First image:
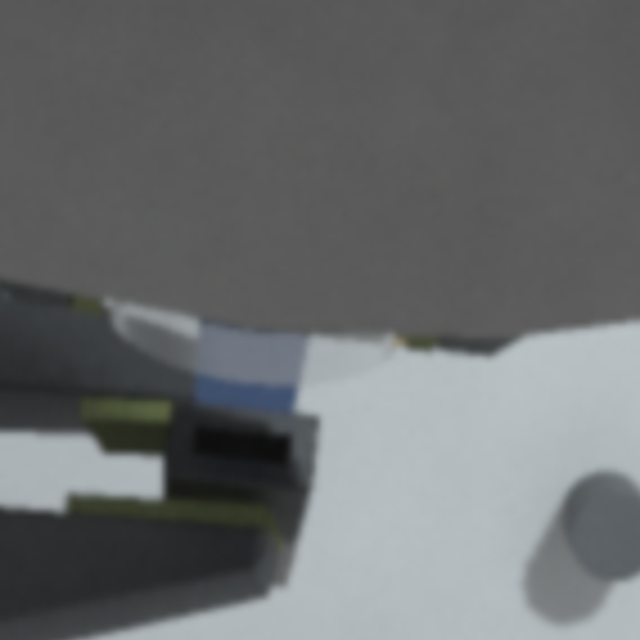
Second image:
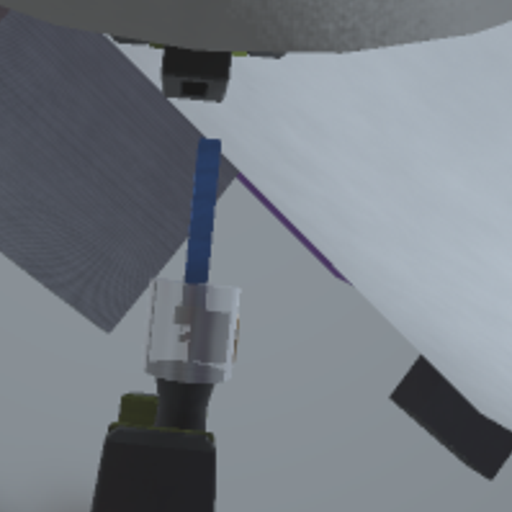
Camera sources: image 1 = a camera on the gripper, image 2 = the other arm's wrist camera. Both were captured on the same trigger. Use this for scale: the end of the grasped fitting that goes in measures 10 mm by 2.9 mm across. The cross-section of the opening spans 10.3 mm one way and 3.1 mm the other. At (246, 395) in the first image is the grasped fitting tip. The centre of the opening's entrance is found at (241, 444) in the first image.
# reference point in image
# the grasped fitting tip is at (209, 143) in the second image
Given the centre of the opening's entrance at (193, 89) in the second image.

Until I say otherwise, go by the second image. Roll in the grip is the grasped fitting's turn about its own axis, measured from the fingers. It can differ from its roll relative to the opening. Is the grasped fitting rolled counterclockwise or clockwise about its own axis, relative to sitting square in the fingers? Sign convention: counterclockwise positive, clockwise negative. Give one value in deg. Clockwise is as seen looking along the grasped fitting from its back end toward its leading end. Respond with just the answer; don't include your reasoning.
0
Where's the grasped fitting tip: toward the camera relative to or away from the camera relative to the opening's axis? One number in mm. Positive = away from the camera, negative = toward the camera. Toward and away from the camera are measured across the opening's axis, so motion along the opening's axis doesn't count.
0
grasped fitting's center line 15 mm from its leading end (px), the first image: (253, 338)
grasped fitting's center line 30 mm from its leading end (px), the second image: (186, 369)
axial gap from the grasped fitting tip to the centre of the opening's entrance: 7 mm
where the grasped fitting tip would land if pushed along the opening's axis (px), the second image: (214, 91)
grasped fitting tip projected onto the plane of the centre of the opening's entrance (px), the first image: (243, 419)
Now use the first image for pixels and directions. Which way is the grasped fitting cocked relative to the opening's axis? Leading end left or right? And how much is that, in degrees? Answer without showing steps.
0 degrees
